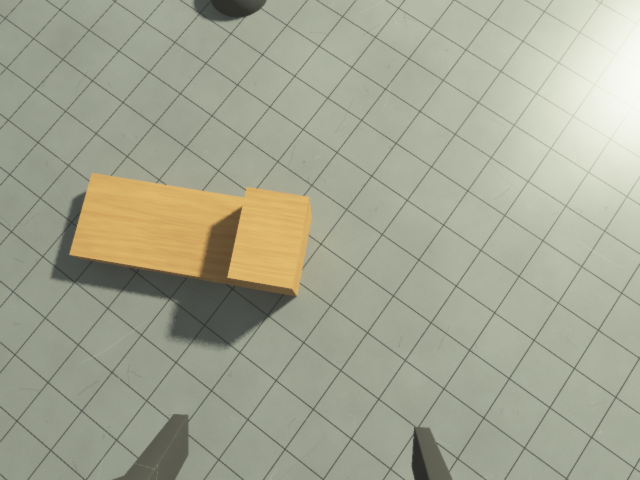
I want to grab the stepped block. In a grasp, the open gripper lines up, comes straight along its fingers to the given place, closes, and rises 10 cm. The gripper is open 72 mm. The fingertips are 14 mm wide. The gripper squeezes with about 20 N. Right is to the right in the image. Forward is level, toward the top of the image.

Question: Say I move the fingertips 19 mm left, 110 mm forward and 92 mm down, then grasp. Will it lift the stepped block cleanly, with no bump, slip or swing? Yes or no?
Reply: Yes

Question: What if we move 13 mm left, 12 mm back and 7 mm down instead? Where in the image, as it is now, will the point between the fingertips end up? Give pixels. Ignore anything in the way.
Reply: [261, 476]

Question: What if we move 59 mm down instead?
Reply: [308, 418]

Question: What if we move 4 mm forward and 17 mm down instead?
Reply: [302, 420]

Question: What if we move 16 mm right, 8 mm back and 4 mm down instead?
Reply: [349, 465]
